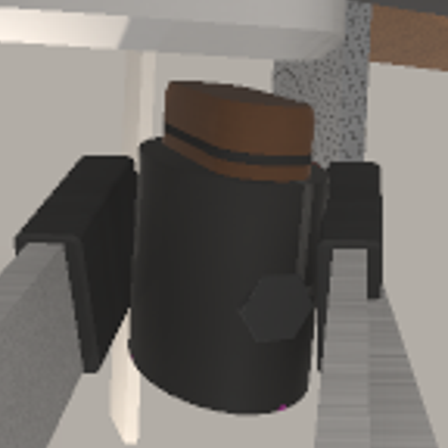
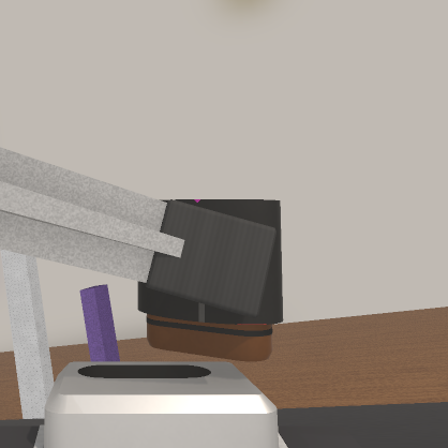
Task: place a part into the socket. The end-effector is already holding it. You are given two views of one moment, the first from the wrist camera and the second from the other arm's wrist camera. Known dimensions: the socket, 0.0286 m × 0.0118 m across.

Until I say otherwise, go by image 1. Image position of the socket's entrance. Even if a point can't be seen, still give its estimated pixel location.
(218,53)
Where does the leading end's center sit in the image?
(236,92)
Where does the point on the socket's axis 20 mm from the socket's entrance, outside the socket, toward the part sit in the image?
(213,253)
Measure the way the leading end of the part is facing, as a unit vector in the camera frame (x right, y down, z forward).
[0.12, -0.98, -0.18]
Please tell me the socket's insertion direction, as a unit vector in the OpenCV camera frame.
[0.07, -0.98, -0.17]
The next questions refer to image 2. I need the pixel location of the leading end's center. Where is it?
(206,349)
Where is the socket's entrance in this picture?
(144,371)
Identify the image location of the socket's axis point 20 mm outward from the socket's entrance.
(143,276)
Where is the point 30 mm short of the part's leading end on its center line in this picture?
(205,210)
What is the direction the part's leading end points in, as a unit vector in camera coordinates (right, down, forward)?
[-0.01, 0.99, -0.11]
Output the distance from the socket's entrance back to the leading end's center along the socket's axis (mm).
4.4 mm
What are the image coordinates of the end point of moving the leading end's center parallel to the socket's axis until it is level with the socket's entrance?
(207,371)
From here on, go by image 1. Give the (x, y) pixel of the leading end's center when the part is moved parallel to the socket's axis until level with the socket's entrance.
(238,53)
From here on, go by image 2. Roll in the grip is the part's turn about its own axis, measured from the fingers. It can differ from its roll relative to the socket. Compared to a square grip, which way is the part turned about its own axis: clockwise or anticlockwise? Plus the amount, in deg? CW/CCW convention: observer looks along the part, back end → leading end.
clockwise, 29.8°
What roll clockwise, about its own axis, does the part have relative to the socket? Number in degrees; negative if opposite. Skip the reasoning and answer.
29.9
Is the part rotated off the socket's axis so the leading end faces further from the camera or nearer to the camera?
further
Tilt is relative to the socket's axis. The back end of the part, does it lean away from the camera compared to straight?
No
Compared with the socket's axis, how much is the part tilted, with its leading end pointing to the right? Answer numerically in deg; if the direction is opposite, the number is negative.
-1.0
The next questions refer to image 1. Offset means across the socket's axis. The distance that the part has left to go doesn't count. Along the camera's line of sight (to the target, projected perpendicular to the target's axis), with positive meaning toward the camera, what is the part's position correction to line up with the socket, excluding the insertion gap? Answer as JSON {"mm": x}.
{"mm": 13.4}
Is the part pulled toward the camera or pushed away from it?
pushed
